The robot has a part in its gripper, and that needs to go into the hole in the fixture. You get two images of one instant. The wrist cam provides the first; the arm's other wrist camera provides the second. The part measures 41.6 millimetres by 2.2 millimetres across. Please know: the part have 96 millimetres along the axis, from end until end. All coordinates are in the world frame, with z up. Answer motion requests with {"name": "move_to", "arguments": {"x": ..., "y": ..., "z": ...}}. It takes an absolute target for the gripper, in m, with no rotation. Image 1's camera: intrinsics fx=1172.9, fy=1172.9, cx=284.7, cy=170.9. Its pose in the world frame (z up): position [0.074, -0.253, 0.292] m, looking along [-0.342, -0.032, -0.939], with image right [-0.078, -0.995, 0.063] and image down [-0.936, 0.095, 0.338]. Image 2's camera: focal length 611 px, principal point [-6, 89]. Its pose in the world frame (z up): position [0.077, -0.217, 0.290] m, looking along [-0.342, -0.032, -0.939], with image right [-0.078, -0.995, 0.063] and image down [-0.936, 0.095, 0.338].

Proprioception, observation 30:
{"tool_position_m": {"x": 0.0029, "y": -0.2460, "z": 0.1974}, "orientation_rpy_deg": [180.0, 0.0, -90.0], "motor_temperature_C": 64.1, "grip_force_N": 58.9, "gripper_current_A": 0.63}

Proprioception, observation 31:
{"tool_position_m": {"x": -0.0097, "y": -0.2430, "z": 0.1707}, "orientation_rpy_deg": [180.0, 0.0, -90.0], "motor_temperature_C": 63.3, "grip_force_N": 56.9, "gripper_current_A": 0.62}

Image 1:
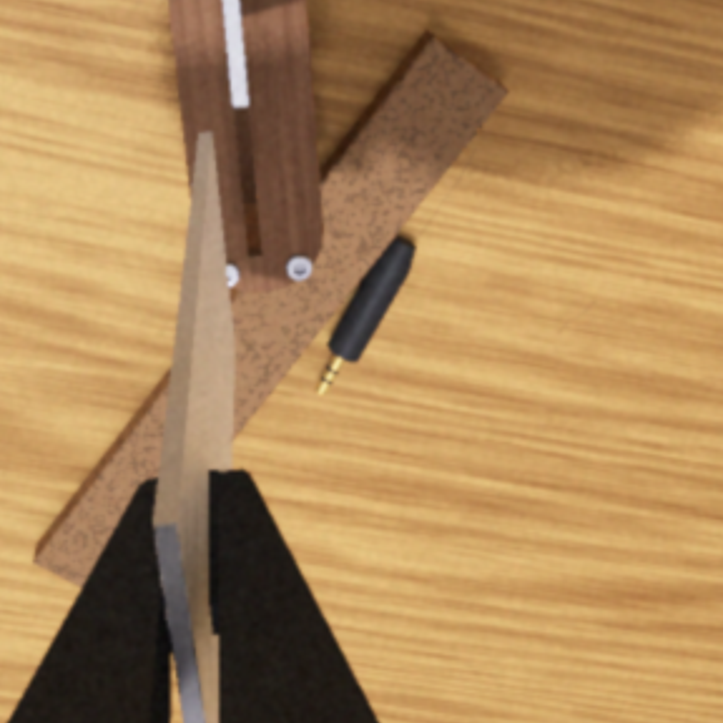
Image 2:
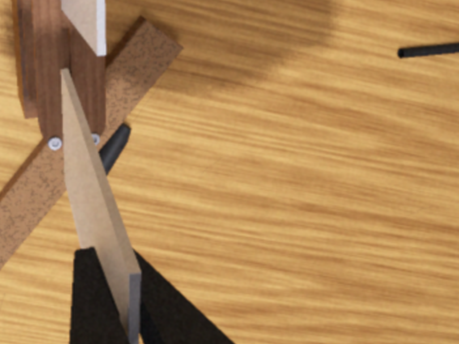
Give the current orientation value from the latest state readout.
[180.0, 0.0, -90.0]
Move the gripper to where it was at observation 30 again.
{"name": "move_to", "arguments": {"x": 0.0029, "y": -0.2460, "z": 0.1974}}
